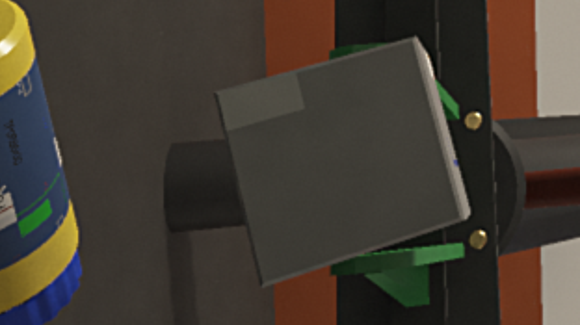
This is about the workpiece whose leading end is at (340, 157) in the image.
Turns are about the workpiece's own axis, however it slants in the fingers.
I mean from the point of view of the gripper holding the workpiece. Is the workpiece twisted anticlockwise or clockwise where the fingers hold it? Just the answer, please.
Clockwise
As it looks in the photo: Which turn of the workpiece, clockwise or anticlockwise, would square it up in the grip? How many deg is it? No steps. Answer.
Clockwise, 13°
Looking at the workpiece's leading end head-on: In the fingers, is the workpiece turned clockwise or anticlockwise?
Anticlockwise
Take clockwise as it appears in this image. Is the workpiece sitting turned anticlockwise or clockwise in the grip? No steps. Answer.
Anticlockwise
